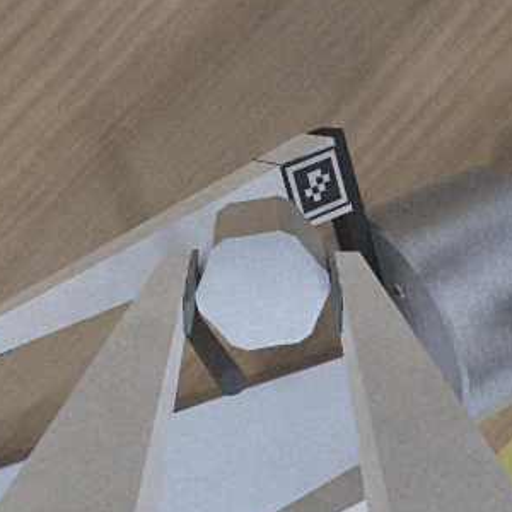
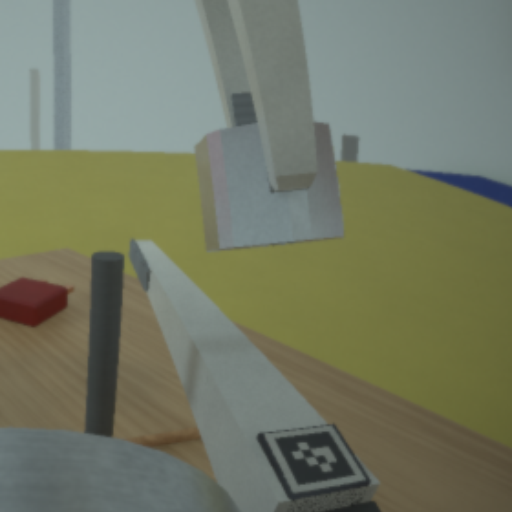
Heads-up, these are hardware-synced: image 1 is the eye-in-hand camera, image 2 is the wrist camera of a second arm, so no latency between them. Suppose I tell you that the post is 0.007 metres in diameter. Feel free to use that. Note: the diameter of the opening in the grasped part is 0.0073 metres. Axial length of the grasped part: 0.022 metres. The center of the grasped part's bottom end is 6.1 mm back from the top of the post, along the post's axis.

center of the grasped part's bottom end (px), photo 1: (262, 251)
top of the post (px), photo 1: (232, 382)
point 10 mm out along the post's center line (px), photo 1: (243, 398)
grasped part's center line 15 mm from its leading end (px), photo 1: (262, 278)
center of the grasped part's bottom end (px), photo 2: (275, 245)
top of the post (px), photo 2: (108, 255)
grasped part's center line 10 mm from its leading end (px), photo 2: (269, 194)
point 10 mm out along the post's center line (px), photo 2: (109, 209)
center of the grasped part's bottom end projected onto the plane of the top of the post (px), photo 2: (271, 275)
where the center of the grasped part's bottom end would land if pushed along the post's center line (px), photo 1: (255, 245)
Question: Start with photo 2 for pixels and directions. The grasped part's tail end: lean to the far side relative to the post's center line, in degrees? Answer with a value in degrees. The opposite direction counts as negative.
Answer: 17
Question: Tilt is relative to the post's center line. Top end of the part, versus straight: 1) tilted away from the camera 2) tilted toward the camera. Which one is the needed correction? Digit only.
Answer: 2
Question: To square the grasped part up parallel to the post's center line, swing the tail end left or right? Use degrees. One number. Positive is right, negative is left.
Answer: 10
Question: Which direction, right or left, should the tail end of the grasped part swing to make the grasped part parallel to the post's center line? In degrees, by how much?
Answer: 10° right
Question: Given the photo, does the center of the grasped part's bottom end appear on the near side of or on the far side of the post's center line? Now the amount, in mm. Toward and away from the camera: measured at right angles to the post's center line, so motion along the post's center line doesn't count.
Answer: 4.6 mm to the near side
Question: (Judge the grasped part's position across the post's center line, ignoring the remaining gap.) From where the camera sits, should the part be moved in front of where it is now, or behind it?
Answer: behind
